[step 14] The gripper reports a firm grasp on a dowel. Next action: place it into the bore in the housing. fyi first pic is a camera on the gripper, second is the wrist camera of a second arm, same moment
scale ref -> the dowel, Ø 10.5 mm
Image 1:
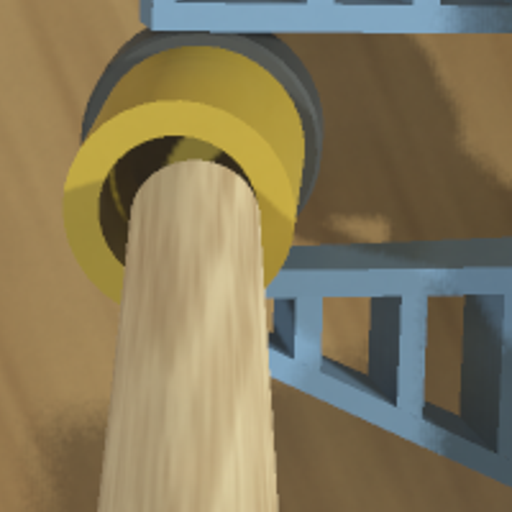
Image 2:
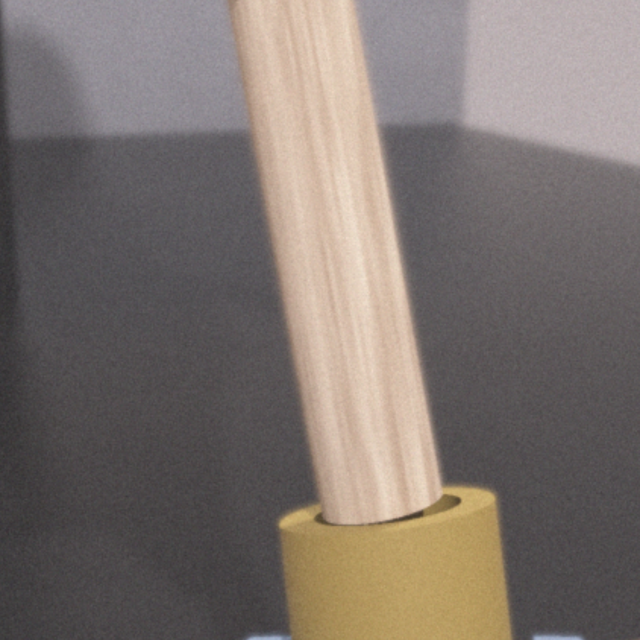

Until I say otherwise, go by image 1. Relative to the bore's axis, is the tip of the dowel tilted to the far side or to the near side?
Near side
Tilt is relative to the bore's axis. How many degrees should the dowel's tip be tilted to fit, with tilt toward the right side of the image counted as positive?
6.3°
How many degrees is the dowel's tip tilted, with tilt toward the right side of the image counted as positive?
-6.3°
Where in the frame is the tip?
(195, 220)
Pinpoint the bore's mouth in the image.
(178, 213)
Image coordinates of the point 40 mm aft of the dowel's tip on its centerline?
(188, 503)
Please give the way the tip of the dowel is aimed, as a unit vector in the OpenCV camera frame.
[0.00, -0.26, 0.96]
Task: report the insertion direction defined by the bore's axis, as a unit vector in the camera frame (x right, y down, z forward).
[0.10, -0.20, 0.97]
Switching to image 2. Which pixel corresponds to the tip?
(382, 503)
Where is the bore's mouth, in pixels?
(387, 508)
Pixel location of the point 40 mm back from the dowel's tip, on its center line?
(298, 40)
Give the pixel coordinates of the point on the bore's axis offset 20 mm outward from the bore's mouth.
(362, 281)
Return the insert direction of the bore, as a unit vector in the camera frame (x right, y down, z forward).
[0.11, 0.99, -0.05]
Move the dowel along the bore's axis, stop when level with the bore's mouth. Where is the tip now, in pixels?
(383, 512)
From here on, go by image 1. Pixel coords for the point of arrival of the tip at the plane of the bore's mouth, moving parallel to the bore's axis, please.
(196, 217)
